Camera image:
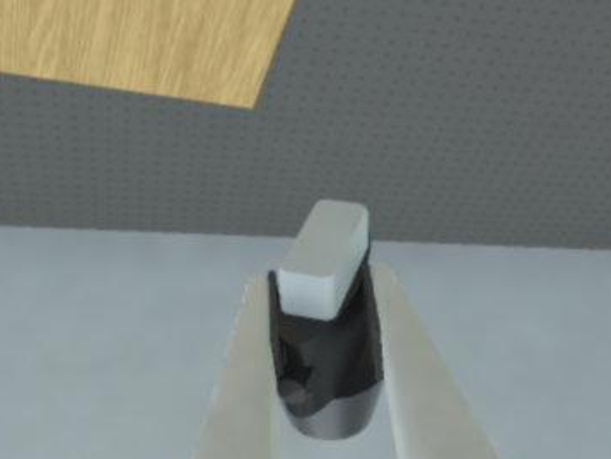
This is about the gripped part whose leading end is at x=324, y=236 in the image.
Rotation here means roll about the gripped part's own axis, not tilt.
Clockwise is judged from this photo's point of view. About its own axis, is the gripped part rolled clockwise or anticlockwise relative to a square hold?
clockwise
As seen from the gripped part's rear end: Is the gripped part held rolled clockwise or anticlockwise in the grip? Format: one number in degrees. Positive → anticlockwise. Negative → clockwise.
+21
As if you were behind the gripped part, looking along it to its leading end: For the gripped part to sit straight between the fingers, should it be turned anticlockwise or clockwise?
clockwise
